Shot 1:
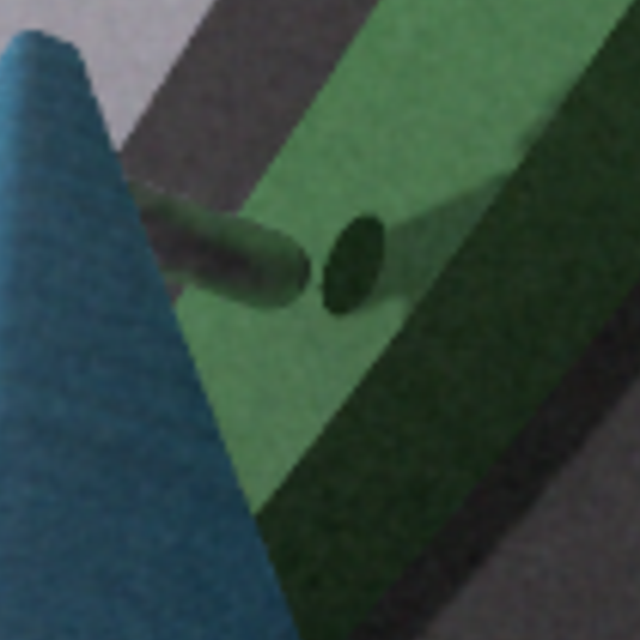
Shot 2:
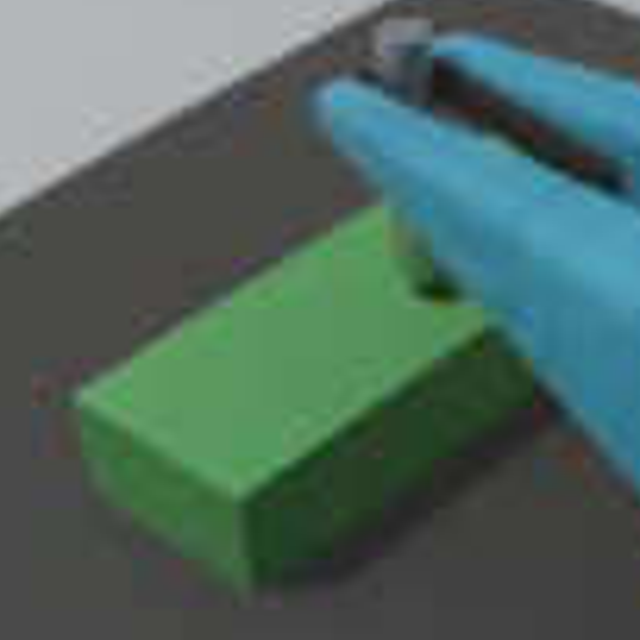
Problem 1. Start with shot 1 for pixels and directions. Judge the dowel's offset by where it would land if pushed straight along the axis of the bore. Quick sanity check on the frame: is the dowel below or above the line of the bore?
Below
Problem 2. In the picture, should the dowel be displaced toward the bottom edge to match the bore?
No
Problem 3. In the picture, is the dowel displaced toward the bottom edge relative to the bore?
Yes
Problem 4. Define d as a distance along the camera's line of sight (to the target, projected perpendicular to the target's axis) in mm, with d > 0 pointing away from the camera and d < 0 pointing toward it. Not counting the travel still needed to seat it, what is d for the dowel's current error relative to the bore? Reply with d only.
2.1
